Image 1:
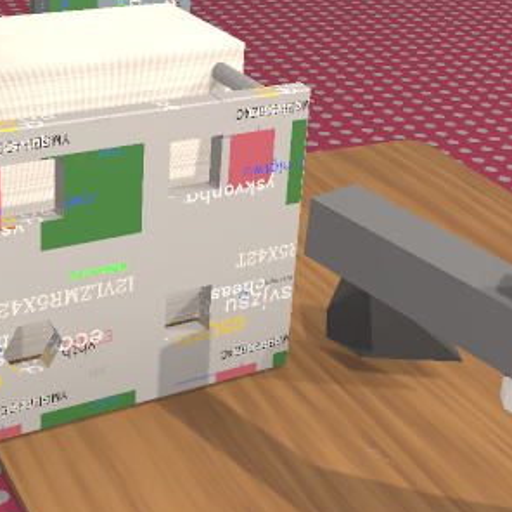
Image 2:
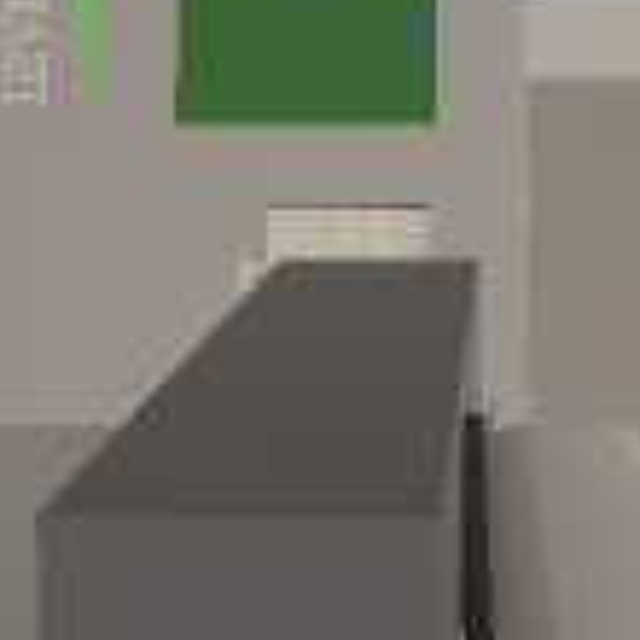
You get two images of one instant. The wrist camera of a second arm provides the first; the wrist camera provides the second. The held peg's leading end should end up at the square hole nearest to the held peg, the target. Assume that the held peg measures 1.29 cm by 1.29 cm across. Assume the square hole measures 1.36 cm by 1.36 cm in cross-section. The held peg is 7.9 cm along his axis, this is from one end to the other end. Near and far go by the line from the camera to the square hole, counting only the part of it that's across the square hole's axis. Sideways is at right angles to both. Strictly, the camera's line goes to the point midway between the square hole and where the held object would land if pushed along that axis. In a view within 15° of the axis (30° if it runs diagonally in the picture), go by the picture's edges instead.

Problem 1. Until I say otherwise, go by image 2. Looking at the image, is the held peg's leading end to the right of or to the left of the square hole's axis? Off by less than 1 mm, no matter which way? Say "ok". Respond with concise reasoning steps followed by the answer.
Tip at (381, 355), square hole at (346, 283)
Gap along the axis ≈ 42.8 mm
Pushed straight in, it lands at (387, 377)
Its miss has a component of 41.2 px right
Scale that way ≈ 11.93 px/mm
Offset = 41.2 / 11.93 = 3.5 mm
=> right

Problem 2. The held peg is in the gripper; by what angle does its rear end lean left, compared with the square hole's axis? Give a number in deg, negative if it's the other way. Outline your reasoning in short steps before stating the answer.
Tip at (381, 355)
50 mm back along its center line: (317, 517)
If it were straight, that would be at (369, 307)
The difference has a component of 52.3 px left
At about 22.49 px/mm, that's 52.3 / 22.49 = 2.3 mm
Its rear end leans asin(2.3 / 50) = 3° that way, so its tip points right
=> 3

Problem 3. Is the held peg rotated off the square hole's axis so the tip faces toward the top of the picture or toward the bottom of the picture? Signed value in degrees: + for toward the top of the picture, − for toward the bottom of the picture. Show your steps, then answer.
Tip at (381, 355)
50 mm back along its center line: (317, 517)
If it were straight, that would be at (369, 307)
The difference has a component of 210.3 px toward the bottom of the picture
At about 22.52 px/mm, that's 210.3 / 22.52 = 9.3 mm
Its rear end leans asin(9.3 / 50) = 11° that way, so its tip points toward the top of the picture
=> 11

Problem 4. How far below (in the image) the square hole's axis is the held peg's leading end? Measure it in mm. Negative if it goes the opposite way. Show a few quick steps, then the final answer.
Tip at (381, 355), square hole at (346, 283)
Gap along the axis ≈ 42.8 mm
Pushed straight in, it lands at (387, 377)
Its miss has a component of 93.7 px toward the bottom of the picture
Scale that way ≈ 11.92 px/mm
Offset = 93.7 / 11.92 = 7.9 mm
=> 7.9

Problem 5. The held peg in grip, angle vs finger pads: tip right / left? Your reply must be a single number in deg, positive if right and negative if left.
3
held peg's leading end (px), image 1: (329, 218)
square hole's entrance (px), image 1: (195, 166)
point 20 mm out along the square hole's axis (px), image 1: (239, 198)
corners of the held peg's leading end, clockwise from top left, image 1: (310, 197), (355, 183), (347, 238), (303, 254)
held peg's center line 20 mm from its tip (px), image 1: (402, 259)
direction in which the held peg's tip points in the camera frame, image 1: [-0.65, -0.36, 0.66]
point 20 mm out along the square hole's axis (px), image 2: (339, 264)
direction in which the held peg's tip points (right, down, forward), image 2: [0.05, -0.12, 0.99]
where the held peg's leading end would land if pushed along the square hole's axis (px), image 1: (225, 147)
